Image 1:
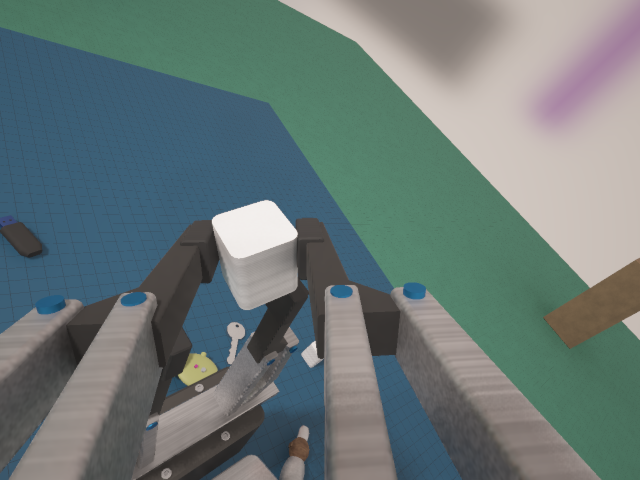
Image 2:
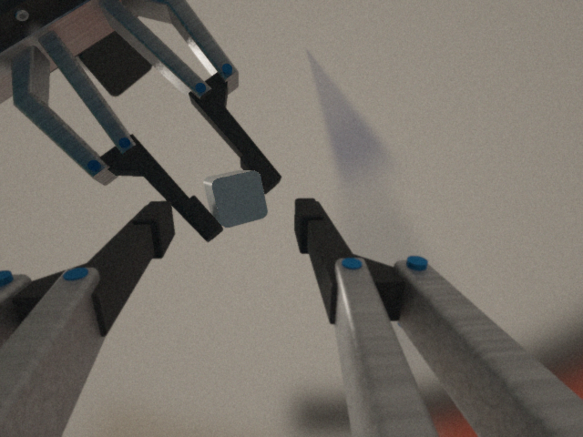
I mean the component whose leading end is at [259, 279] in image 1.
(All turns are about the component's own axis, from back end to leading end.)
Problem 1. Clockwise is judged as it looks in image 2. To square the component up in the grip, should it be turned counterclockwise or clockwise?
Counterclockwise
